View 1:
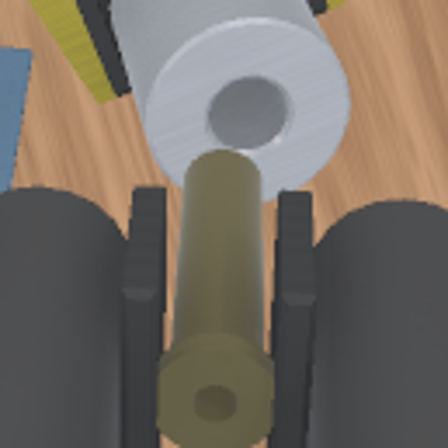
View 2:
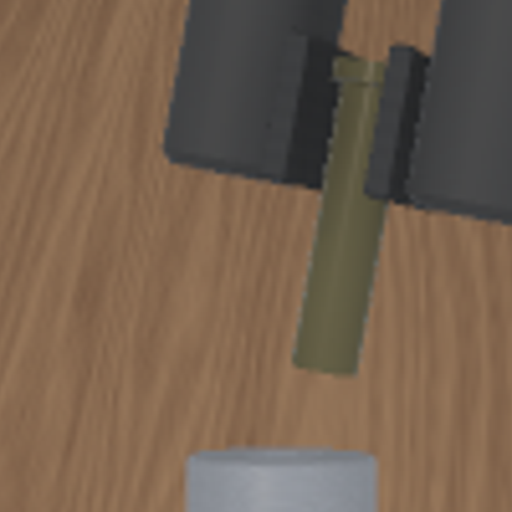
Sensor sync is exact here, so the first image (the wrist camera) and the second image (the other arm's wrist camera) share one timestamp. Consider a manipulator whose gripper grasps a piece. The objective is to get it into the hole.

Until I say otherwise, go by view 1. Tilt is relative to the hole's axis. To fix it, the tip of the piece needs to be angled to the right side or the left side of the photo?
It needs to be angled to the left side.

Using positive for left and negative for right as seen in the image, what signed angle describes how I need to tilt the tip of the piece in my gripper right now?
11°

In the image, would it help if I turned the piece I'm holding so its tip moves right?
No

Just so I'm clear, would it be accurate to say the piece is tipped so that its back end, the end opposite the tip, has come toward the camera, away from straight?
Yes

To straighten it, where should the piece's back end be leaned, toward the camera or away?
It should be leaned away from the camera.

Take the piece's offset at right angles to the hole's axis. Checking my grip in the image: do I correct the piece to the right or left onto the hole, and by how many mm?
Right, 4.1 mm

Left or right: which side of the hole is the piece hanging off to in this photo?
left

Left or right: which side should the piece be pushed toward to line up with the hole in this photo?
right
